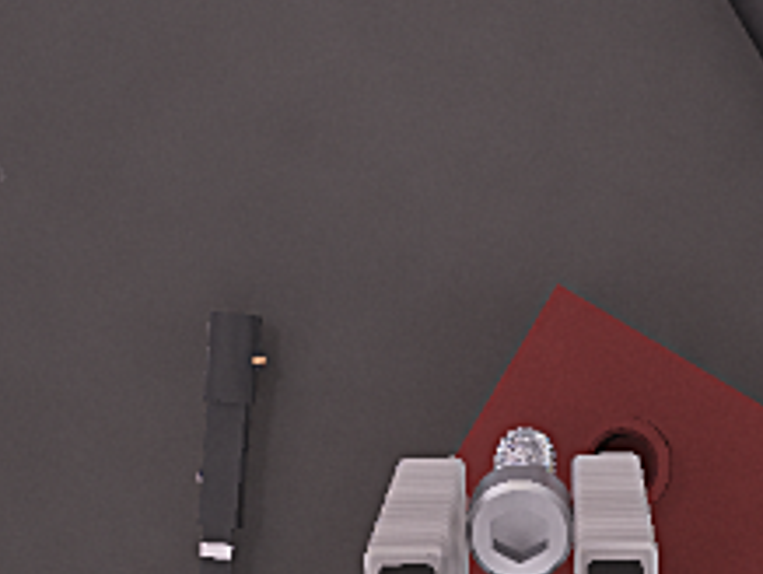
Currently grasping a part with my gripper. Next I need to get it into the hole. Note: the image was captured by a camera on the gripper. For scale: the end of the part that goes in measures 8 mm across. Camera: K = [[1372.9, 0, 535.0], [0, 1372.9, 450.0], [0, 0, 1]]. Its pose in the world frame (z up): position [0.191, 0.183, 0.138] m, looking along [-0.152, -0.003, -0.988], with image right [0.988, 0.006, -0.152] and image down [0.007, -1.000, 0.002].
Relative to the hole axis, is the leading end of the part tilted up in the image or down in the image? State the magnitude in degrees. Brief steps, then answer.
Leading end at (525, 455)
30 mm back along its center line: (519, 532)
If it were straight, that would be at (483, 456)
The difference has a component of 76.2 px down in the image
At about 8.84 px/mm, that's 76.2 / 8.84 = 8.6 mm
Its rear end leans asin(8.6 / 30) = 17° that way, so its leading end points up in the image
=> Up, 17°

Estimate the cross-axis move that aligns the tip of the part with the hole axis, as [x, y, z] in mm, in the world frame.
[11.2, -1.5, 0.0]

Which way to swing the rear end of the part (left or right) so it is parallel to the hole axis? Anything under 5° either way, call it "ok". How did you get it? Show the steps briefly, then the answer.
Leading end at (525, 455)
30 mm back along its center line: (519, 532)
If it were straight, that would be at (483, 456)
The difference has a component of 34.0 px right
At about 8.71 px/mm, that's 34.0 / 8.71 = 3.9 mm
Its rear end leans asin(3.9 / 30) = 7° that way, so its leading end points left
=> Left

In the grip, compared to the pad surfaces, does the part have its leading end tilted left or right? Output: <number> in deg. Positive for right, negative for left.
0

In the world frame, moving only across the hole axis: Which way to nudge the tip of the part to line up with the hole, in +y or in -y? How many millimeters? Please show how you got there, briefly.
Move right ≈ 11.2 mm, along [1.00, 0.01, 0.00]
Move down in the image ≈ 1.5 mm, along [0.01, -1.00, 0.00]
y: 11.2 × 0.01 + 1.5 × -1.0 = -1.4 mm
=> -y, 1.4 mm

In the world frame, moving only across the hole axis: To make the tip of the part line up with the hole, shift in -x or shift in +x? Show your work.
Move right ≈ 11.2 mm, along [1.00, 0.01, 0.00]
Move down in the image ≈ 1.5 mm, along [0.01, -1.00, 0.00]
x: 11.2 × 1.0 + 1.5 × 0.01 = 11.2 mm
=> +x

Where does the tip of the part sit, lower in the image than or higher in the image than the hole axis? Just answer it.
Higher

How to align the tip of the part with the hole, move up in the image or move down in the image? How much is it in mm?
Down, 1.5 mm

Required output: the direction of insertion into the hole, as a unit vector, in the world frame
[0.00, 0.00, -1.00]
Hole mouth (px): (621, 465)
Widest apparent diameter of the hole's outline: 63 px
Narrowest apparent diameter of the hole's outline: 63 px
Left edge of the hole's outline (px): (590, 465)
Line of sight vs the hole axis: 5°
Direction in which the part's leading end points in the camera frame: [0.02, -0.29, 0.96]

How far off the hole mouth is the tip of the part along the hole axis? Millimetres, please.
Hard to tell from nearly end-on: probably 3 to 24 mm. A look from the side would settle it.
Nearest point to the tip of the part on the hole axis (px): (608, 466)
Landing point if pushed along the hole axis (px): (545, 454)
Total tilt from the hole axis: 18°
